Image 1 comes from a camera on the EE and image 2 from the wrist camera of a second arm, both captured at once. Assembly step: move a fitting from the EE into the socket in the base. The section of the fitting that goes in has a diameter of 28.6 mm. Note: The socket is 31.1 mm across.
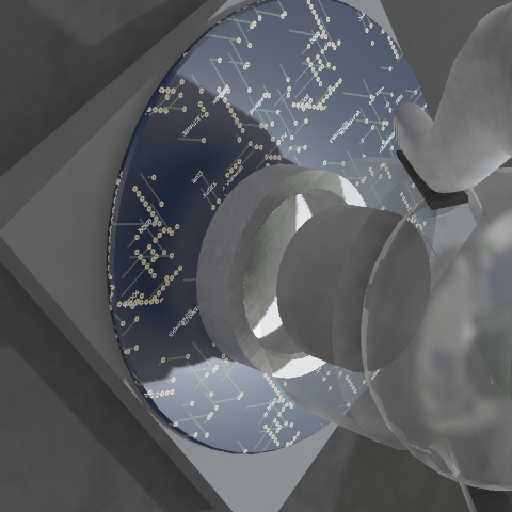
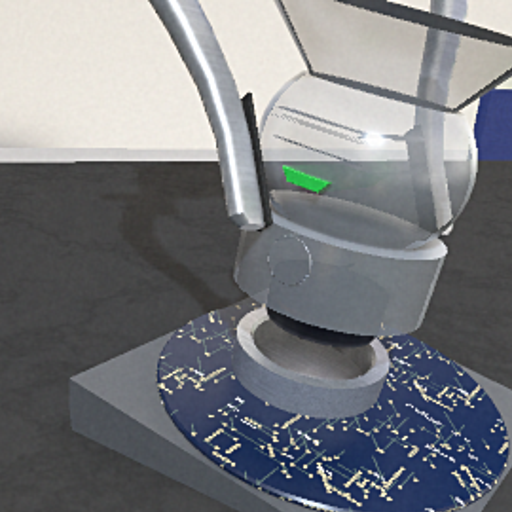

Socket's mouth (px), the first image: (307, 274)
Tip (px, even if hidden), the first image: (333, 280)
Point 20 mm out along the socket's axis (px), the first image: (391, 298)
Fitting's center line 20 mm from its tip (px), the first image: (415, 302)
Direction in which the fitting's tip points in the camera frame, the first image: [-0.60, -0.11, 0.79]
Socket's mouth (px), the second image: (314, 343)
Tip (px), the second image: (320, 322)
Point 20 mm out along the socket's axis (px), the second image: (333, 270)
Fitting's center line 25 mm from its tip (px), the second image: (348, 222)
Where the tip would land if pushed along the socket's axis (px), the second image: (314, 344)
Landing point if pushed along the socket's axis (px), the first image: (308, 273)
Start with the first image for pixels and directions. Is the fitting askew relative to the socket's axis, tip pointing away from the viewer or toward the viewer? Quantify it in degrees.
6° away
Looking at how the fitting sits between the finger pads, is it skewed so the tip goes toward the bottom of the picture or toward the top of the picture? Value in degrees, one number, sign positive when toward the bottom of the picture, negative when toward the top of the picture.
0
